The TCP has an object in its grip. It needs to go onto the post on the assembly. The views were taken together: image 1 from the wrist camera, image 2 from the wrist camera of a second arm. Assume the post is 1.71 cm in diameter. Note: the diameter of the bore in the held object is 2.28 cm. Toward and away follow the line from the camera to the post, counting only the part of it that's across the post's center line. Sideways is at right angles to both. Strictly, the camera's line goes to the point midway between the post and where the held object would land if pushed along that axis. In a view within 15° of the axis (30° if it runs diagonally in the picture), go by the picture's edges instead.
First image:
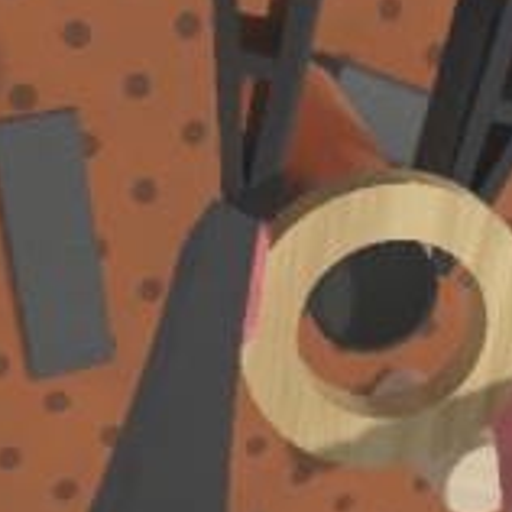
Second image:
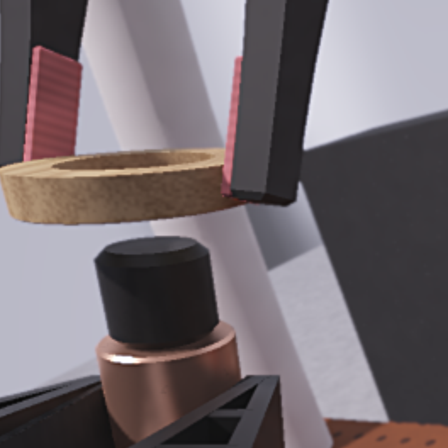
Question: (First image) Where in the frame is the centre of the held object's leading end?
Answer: (381, 310)
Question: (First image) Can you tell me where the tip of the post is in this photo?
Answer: (375, 297)
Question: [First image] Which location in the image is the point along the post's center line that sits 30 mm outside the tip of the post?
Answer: (425, 405)
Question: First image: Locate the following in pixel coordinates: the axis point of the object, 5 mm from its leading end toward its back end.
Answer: (390, 326)
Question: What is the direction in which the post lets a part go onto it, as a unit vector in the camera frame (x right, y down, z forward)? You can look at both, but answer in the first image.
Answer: [-0.18, -0.36, 0.92]
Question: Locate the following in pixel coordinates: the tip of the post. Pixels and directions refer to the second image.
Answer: (151, 244)
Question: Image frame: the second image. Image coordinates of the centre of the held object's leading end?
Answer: (145, 202)
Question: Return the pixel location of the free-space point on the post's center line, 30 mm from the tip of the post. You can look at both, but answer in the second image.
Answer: (117, 47)
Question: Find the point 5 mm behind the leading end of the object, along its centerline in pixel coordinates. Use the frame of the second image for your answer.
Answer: (139, 170)
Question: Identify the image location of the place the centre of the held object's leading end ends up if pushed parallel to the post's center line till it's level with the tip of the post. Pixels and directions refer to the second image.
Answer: (153, 246)
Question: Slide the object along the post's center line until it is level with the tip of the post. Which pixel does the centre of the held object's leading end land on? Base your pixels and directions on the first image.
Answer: (371, 288)
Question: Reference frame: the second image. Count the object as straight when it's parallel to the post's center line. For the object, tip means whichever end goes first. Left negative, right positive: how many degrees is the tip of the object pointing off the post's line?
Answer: 2°
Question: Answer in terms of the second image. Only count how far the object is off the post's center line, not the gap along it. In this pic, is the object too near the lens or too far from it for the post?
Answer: Too near
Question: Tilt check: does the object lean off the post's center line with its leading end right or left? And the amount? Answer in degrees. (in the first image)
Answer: 2° left
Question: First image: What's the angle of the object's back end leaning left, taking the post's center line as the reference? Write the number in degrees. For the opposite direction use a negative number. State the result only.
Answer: -2
